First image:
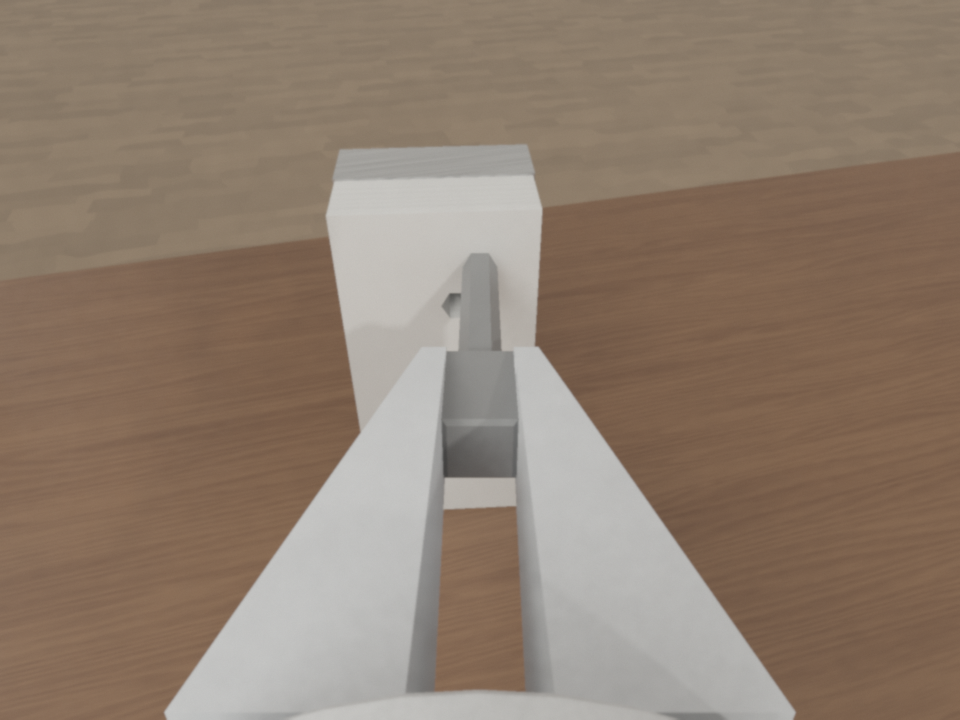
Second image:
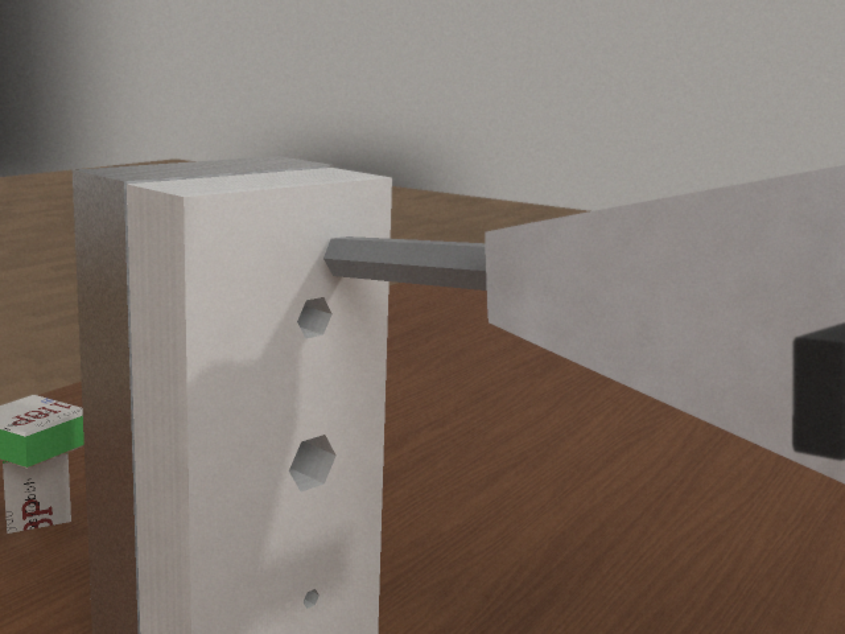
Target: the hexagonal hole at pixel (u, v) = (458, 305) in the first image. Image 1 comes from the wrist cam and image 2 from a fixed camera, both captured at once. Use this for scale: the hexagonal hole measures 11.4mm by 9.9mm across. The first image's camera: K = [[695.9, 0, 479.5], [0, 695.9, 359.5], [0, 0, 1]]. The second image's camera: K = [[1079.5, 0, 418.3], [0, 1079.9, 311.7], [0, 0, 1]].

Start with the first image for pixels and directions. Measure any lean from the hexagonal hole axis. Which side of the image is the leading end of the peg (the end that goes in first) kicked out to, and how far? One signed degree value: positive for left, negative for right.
-3°
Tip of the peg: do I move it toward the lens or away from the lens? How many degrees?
Toward the lens, 7°
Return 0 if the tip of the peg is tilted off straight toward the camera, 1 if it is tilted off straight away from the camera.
1
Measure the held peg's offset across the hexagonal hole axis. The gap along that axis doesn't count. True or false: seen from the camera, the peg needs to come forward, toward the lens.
False
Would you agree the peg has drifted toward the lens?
Yes
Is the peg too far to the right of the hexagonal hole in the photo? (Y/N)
Y
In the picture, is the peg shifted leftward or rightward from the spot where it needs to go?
It's shifted rightward.
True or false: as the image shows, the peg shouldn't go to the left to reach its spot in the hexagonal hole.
False
